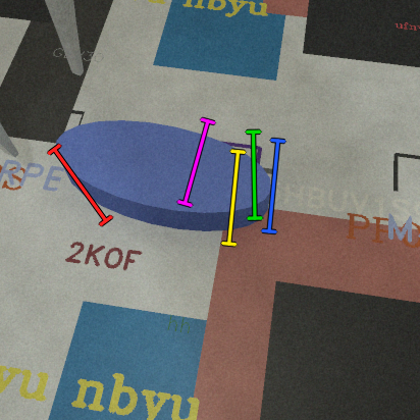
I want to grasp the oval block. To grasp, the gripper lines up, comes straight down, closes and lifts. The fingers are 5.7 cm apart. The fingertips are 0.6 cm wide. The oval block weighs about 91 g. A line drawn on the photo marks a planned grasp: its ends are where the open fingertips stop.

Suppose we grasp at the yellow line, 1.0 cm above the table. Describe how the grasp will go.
It's held firmly, and lifts cleanly.
